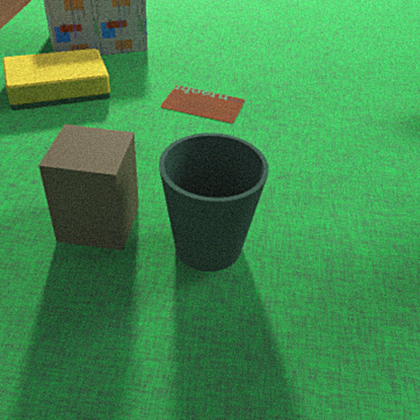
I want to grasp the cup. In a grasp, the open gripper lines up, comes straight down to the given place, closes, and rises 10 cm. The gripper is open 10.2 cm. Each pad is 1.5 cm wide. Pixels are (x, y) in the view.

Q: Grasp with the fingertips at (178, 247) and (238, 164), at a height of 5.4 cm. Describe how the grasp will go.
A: It's held firmly, and lifts cleanly.
